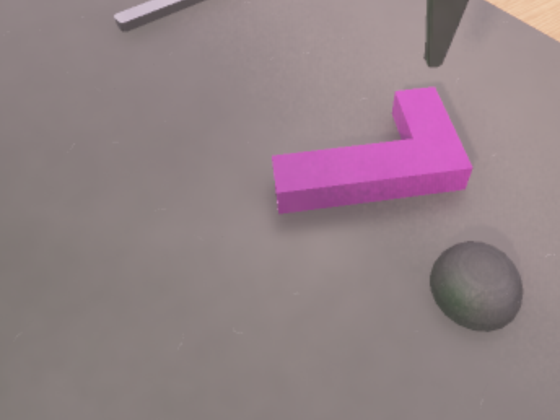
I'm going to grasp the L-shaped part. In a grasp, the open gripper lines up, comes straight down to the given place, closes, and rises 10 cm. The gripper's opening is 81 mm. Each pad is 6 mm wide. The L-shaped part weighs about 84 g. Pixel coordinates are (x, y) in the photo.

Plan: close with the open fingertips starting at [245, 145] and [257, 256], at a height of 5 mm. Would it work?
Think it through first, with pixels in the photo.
Way in: clear.
Between the pads: nothing. They close 11 mm to the side of it.
Answer: No.
